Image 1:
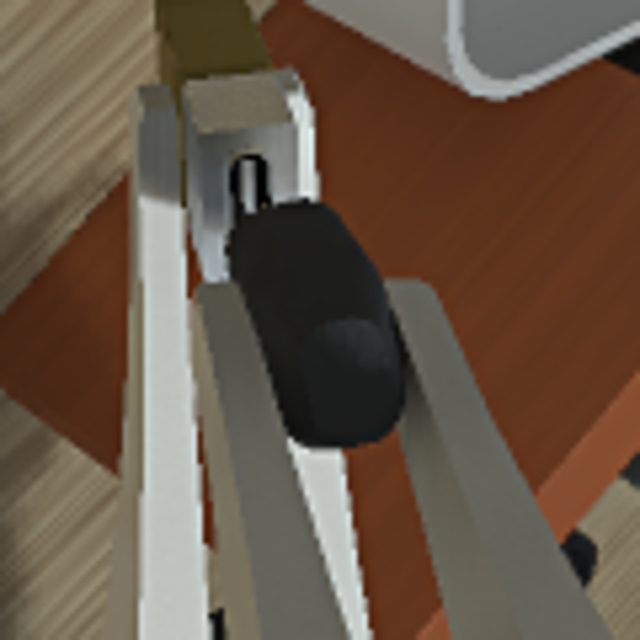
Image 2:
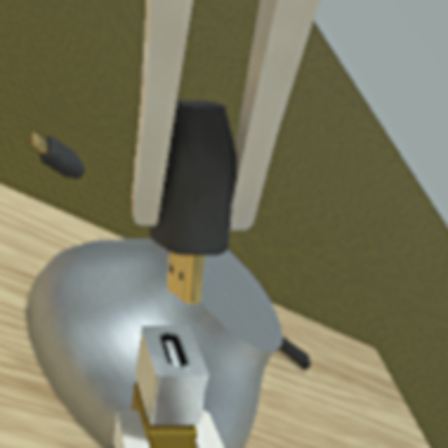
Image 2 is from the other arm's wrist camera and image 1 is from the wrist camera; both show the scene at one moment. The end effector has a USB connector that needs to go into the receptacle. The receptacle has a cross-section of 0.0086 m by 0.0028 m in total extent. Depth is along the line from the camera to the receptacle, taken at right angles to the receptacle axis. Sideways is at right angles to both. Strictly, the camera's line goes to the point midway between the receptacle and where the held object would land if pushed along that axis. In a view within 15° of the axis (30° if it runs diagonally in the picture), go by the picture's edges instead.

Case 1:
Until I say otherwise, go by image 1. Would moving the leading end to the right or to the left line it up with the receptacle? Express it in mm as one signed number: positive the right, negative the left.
0
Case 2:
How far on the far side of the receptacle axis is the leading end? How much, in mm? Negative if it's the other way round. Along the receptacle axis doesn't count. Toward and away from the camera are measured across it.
0
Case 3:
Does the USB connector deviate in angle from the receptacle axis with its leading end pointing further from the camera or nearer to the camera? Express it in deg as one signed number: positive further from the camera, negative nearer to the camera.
14.1
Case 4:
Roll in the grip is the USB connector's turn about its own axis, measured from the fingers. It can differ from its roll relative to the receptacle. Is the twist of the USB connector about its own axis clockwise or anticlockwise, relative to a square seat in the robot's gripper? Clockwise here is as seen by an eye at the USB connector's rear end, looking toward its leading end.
anticlockwise
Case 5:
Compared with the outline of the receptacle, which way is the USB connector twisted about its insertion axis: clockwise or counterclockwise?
It's twisted counterclockwise.
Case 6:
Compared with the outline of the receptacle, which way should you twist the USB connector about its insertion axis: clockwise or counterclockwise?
Twist it clockwise.
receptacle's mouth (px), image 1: (251, 206)
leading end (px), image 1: (276, 261)
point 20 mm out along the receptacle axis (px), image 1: (303, 360)
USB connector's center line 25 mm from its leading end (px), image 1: (348, 381)
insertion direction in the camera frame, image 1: [-0.03, -0.50, 0.87]
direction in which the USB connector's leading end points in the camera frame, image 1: [0.00, -0.26, 0.97]
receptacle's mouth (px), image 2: (173, 349)
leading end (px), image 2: (183, 296)
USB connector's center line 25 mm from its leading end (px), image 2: (198, 106)
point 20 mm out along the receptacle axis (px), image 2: (193, 219)
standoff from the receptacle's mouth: 8 mm
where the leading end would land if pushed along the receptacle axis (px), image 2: (175, 348)
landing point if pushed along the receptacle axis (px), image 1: (255, 201)
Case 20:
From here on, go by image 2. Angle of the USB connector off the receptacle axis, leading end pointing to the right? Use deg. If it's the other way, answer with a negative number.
3.6
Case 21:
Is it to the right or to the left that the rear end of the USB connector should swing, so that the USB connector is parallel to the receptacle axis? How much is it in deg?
right, 3.6°
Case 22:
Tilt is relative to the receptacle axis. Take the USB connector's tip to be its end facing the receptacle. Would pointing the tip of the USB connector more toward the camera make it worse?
Yes
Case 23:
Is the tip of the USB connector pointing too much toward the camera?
Yes
